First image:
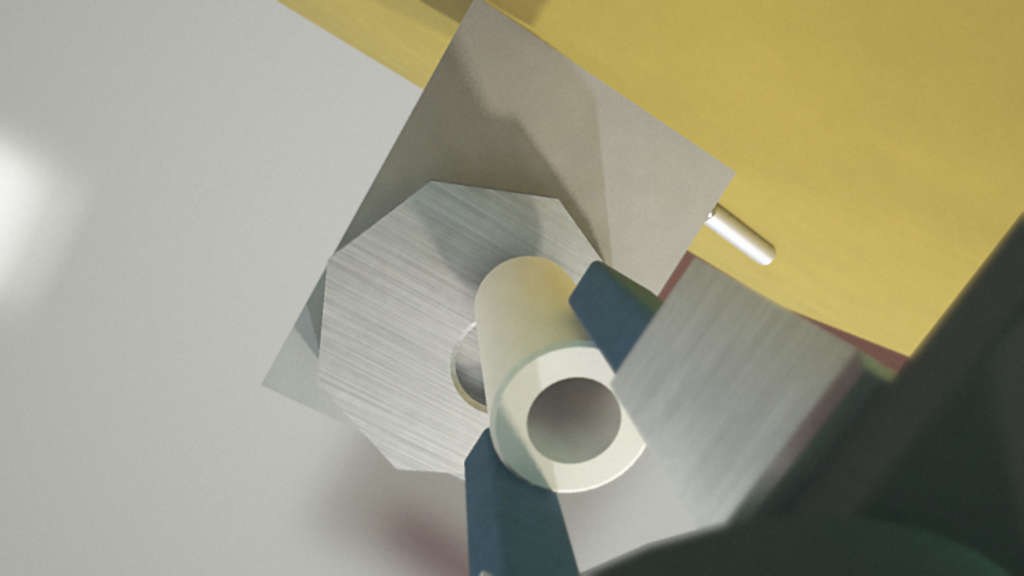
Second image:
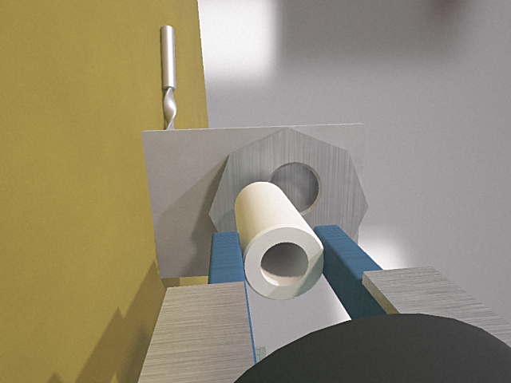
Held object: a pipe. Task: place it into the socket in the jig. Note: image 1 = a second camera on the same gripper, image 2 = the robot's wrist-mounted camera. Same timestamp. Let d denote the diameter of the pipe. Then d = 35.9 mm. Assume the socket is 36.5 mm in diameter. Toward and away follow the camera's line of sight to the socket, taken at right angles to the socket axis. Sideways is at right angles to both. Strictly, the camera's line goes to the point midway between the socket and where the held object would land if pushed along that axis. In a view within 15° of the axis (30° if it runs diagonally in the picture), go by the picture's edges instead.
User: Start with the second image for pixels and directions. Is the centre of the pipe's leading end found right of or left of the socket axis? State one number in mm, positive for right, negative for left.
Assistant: -25.6
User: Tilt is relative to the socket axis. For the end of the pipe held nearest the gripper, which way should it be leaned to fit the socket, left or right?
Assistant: left
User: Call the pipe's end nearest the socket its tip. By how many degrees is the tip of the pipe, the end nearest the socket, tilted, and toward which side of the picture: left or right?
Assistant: 3° to the left
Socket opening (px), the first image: x=505, y=364
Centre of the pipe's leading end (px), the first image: x=527, y=307
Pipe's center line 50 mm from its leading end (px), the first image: x=550, y=365
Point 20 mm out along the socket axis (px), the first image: x=512, y=385
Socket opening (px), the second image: x=294, y=190
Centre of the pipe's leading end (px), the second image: x=261, y=207
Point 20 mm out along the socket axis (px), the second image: x=299, y=198
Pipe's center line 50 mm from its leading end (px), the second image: x=272, y=236
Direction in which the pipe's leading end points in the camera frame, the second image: [-0.10, -0.27, 0.96]
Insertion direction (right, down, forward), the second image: [-0.05, -0.27, 0.96]
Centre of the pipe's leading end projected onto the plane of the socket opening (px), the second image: x=259, y=202
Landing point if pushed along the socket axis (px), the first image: x=521, y=298
